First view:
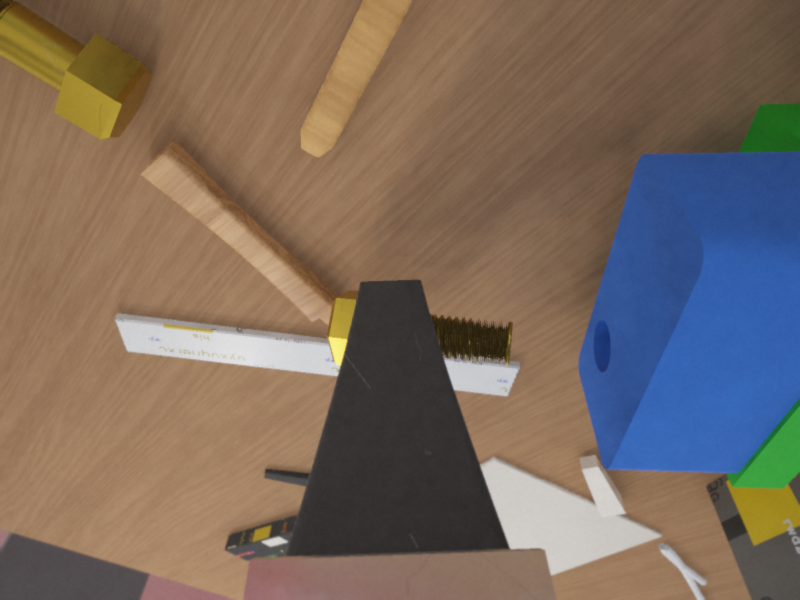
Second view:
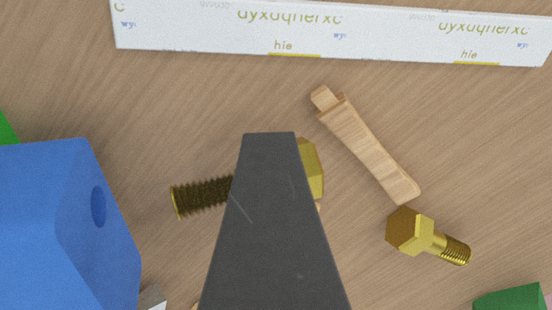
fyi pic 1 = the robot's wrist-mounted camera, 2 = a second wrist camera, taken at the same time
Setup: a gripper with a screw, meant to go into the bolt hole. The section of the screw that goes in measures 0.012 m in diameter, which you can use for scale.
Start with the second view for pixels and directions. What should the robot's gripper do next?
Swing the screw's rear end 9° down in the image and 5° closer to the camera, pivoting on its leading end. Move the screw 2 mm up in the image. Then guide it straight in.
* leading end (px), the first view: (511, 343)
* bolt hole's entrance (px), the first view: (601, 346)
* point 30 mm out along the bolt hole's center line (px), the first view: (484, 344)
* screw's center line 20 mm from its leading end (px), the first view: (434, 335)
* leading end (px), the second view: (174, 203)
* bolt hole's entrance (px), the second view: (98, 206)
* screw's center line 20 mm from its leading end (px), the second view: (235, 186)
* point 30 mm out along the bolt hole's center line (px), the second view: (194, 195)
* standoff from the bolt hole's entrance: 23 mm
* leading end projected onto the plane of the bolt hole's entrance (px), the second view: (99, 211)
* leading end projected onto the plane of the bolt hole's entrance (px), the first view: (603, 344)
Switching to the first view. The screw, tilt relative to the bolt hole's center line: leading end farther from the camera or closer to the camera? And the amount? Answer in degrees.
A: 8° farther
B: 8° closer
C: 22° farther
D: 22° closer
B
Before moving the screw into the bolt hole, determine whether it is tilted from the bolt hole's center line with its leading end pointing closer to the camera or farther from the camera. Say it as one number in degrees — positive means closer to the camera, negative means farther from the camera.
8
